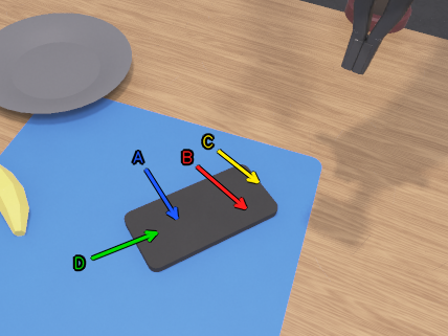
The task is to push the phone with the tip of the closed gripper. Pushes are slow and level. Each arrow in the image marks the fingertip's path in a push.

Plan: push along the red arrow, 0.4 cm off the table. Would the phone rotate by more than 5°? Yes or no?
Yes
